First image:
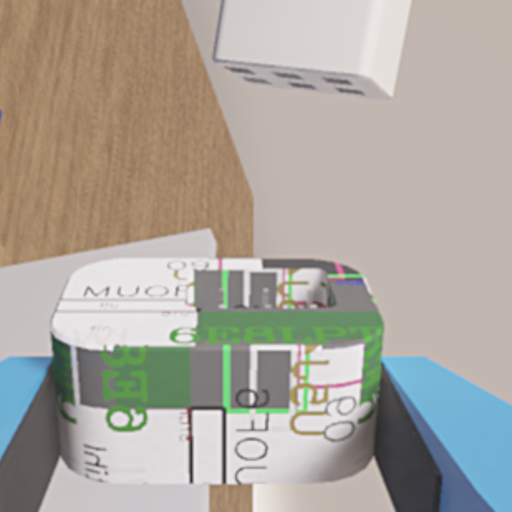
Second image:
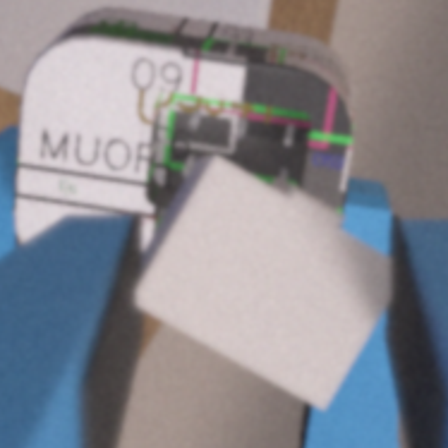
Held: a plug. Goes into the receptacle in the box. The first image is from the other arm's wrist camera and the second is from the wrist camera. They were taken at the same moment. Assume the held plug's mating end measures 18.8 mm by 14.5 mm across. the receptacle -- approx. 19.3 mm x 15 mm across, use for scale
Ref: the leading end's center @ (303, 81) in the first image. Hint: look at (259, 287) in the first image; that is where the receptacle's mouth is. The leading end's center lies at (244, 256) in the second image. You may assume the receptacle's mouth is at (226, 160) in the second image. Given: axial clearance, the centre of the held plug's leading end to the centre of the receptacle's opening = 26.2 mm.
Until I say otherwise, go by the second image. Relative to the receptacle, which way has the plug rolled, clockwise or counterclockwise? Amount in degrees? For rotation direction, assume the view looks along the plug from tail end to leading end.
23° clockwise
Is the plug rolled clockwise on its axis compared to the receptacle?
Yes
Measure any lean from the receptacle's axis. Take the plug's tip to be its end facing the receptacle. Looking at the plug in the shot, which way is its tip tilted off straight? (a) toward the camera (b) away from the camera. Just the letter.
b
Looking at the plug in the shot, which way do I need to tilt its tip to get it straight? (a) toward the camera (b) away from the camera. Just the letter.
a
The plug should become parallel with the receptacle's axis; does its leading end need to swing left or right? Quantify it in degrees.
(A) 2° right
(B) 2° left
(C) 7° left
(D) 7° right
D
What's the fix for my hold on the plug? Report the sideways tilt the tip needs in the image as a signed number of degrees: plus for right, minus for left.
7°
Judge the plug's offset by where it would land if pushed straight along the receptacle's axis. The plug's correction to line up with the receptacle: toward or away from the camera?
Toward
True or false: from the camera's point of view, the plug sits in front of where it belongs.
False
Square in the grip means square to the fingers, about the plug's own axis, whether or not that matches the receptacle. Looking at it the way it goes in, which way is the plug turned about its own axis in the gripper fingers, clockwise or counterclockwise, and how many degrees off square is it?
30° clockwise
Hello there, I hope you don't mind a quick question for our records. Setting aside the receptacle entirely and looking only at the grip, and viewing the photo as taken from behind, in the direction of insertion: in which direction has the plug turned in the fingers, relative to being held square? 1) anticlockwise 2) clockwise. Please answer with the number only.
2
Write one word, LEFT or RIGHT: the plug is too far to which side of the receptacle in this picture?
RIGHT
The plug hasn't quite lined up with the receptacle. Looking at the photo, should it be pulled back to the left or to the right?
It should be pulled back to the left.
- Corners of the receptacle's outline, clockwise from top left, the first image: (187, 269), (325, 269), (338, 307), (184, 307)
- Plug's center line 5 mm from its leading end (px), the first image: (311, 37)
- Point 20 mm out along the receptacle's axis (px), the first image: (262, 133)
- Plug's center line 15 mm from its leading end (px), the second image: (263, 276)
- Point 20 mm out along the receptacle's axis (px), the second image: (208, 214)
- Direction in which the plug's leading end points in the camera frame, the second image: [-0.12, -0.14, 0.98]
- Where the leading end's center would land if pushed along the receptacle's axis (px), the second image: (262, 178)
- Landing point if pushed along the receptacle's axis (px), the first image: (295, 291)
